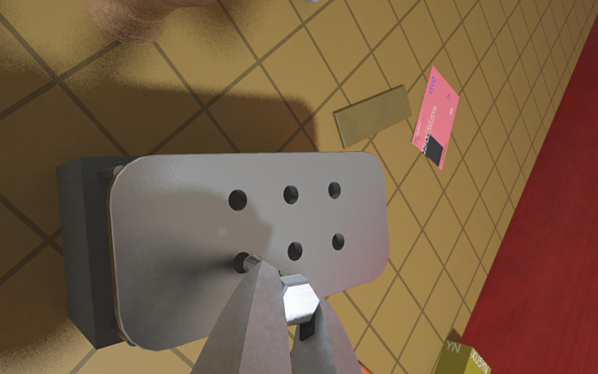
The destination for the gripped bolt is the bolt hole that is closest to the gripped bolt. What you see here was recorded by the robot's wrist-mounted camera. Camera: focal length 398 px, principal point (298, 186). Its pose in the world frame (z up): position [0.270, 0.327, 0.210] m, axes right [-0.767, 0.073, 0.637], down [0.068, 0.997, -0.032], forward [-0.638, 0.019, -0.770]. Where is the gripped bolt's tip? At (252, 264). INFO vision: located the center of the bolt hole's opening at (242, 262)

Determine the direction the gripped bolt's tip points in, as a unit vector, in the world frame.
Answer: [-0.28, -0.09, -0.96]
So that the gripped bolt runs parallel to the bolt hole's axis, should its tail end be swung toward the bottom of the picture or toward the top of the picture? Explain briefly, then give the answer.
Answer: Tip at (252, 264)
30 mm back along its center line: (280, 288)
If it were straight, that would be at (302, 274)
The difference has a component of 17.5 px toward the bottom of the picture
At about 3.18 px/mm, that's 17.5 / 3.18 = 5.5 mm
Its tail end leans asin(5.5 / 30) = 11° that way, so its tip points toward the top of the picture
Answer: Up
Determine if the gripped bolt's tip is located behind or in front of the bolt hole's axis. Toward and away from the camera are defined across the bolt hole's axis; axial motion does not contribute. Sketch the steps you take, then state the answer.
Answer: Tip at (252, 264), bolt hole at (242, 262)
Gap along the axis ≈ 1.2 mm
Pushed straight in, it lands at (251, 263)
Its miss has a component of 8.4 px away from the viewer
Scale that way ≈ 2.18 px/mm
Offset = 8.4 / 2.18 = 3.9 mm
Answer: Behind
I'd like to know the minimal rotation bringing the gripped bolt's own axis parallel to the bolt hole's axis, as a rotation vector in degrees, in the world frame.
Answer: [5, -16, 0]
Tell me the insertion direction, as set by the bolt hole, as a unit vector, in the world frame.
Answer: [0.00, 0.00, -1.00]
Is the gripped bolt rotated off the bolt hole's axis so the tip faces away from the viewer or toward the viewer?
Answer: Away
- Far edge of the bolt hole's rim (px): (251, 264)
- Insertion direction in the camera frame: [-0.64, 0.03, 0.77]
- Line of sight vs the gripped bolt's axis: 23 deg
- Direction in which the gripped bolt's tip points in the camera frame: [-0.40, -0.08, 0.91]
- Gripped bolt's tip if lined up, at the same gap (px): (244, 263)
